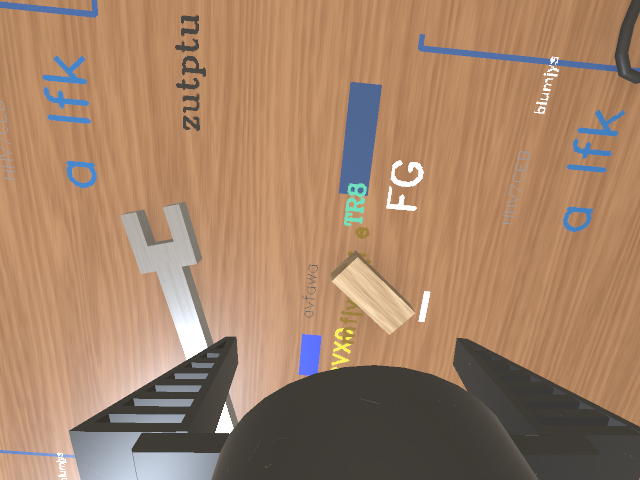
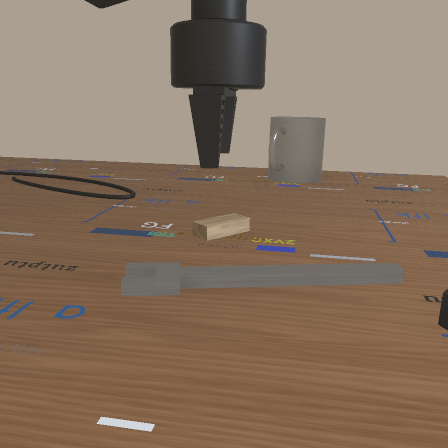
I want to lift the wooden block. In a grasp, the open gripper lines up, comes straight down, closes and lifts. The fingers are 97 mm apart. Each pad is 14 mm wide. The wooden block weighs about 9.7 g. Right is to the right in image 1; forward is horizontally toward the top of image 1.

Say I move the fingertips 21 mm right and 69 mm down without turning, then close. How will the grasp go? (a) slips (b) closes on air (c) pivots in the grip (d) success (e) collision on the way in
d

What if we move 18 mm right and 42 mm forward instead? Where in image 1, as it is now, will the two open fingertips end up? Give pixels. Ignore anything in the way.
(273, 260) and (508, 263)

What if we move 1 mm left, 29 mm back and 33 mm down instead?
(253, 359) and (423, 360)

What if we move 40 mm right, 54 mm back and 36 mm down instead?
(324, 393) and (486, 394)

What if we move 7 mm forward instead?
(236, 336) and (456, 338)

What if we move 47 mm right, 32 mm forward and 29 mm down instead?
(339, 261) and (530, 262)

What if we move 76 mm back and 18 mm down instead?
(254, 447) and (426, 449)

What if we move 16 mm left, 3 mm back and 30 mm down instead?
(222, 321) and (401, 323)
